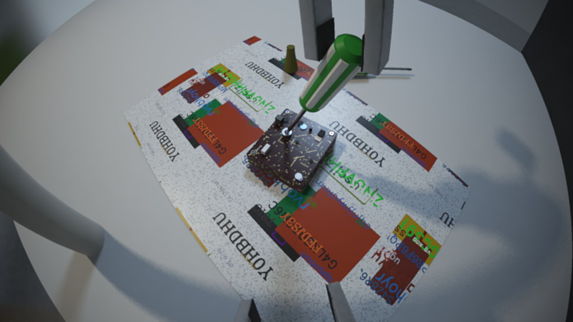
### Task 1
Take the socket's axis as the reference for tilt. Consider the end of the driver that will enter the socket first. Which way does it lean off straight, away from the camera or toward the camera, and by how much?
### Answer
Away from the camera, 21°
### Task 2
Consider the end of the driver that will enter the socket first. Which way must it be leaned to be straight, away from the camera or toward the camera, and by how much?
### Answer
Toward the camera, 21°
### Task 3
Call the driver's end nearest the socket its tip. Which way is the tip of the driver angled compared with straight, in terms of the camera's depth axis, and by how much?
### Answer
Away from the camera, 21°
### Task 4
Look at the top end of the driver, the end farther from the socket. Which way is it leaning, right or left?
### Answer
Right
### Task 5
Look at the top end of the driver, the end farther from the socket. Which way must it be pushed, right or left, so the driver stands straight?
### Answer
Left
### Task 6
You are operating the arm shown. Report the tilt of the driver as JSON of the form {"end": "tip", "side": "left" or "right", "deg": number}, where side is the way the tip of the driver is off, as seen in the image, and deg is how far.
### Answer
{"end": "tip", "side": "left", "deg": 13}
